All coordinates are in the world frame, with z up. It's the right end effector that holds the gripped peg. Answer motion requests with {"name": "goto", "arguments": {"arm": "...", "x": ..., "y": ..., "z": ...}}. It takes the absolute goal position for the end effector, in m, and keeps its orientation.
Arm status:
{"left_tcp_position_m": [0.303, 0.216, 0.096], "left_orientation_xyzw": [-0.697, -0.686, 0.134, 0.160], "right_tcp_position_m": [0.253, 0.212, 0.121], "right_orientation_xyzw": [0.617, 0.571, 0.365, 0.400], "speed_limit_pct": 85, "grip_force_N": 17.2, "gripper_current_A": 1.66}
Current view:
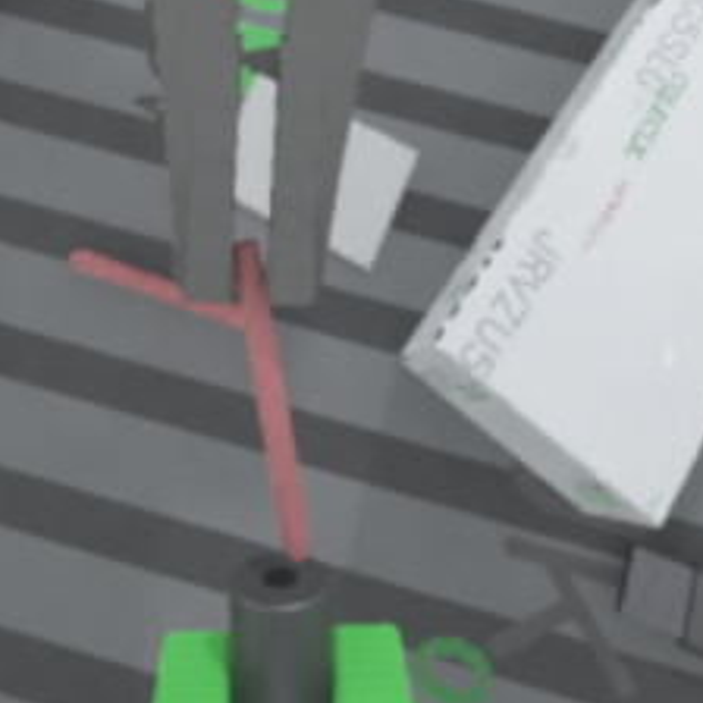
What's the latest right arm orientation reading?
[0.617, 0.571, 0.365, 0.400]
